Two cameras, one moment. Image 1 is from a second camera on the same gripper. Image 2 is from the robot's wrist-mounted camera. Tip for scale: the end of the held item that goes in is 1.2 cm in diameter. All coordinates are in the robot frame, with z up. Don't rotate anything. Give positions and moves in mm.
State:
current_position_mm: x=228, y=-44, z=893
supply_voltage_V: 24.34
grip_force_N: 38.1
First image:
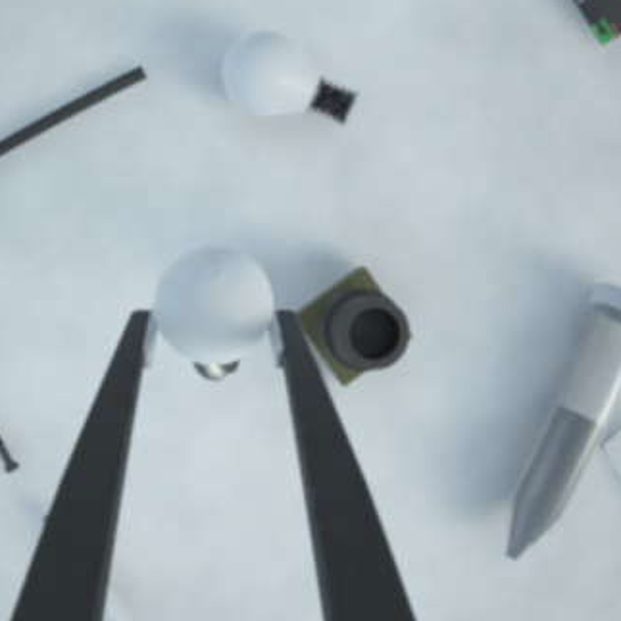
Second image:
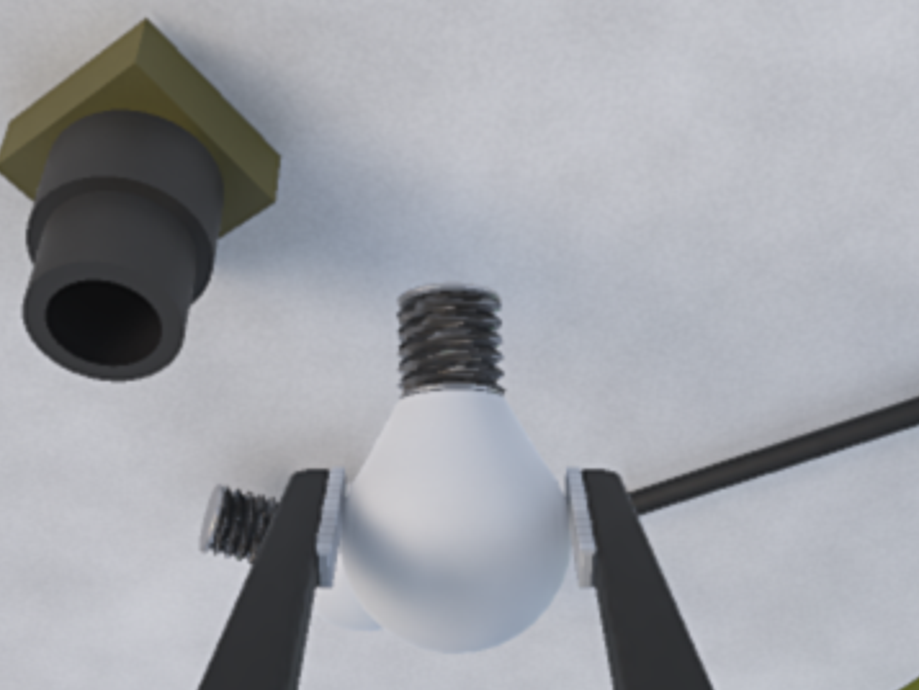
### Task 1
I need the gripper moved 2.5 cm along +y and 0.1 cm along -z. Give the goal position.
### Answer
x=228, y=-19, z=892
